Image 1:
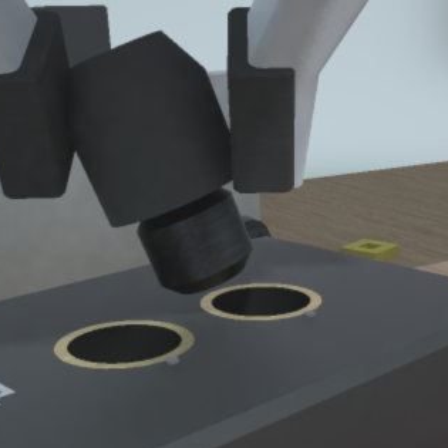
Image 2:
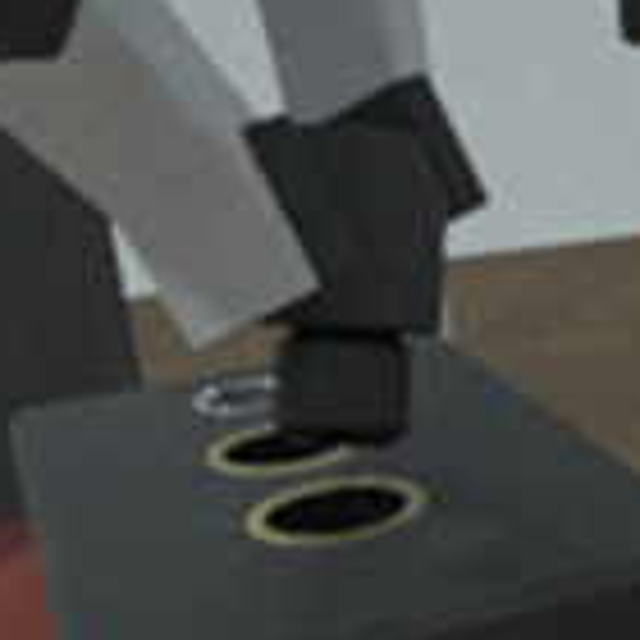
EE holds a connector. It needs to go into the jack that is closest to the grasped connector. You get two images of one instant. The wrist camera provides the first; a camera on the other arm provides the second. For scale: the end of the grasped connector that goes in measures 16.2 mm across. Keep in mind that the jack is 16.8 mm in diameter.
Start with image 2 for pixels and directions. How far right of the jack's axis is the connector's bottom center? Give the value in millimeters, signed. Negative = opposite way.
1.6
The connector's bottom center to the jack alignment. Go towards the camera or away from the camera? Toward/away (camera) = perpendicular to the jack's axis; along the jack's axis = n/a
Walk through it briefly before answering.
Image 2: bottom at (340, 446), jack at (336, 510)
Image 1: bottom at (212, 279), jack at (261, 301)
Let g be the gap along the axis, d the offset away from image 2's camera, and s the offset to the right in image 2
s ≈ 1.6 mm
In image 2 it looks 7.3 mm out along the axis: 0.94 g + 0.33 d = 7.3
In image 1 it looks -7.8 mm across the axis (right is positive): -0.85 d - 0.53 s = -7.8
Solving: g = 4.9 mm, d = 8.2 mm
=> towards
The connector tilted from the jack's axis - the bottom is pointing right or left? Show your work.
Bottom at (340, 446)
30 mm back along its center line: (351, 190)
If it were straight, that would be at (300, 192)
The difference has a component of 52.2 px right
At about 8.84 px/mm, that's 52.2 / 8.84 = 5.9 mm
Its back end leans asin(5.9 / 30) = 11° that way, so its bottom points left
=> left
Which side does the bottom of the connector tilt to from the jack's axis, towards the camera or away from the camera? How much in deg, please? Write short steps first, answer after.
If it were straight, the connector would be seen about 73° from end-on
It's seen about 89° from end-on
Its back end leans 89 - 73 = 16° away from the camera, so its bottom points towards the camera
=> 16 deg towards
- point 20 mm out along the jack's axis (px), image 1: (257, 178)
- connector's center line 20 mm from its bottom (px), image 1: (161, 159)
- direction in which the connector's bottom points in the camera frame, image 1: [0.36, 0.84, 0.40]
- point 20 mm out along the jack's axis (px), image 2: (309, 340)
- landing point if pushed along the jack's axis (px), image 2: (346, 485)
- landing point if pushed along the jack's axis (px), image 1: (214, 307)
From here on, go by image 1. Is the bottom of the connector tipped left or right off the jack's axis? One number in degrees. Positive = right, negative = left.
20
